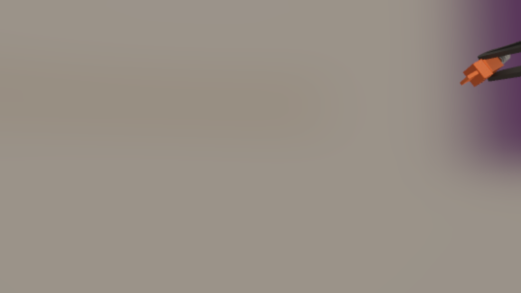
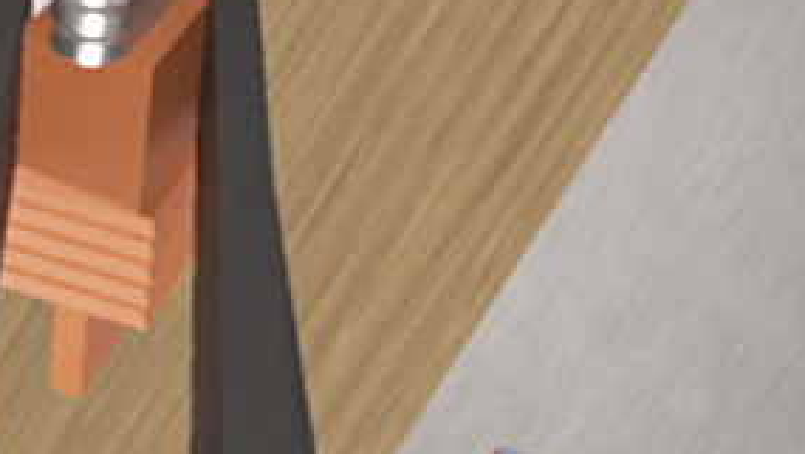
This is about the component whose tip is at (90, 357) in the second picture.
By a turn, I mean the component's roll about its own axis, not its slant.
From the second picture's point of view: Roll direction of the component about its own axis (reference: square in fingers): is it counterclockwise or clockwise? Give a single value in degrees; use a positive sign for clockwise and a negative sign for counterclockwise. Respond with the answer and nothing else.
20
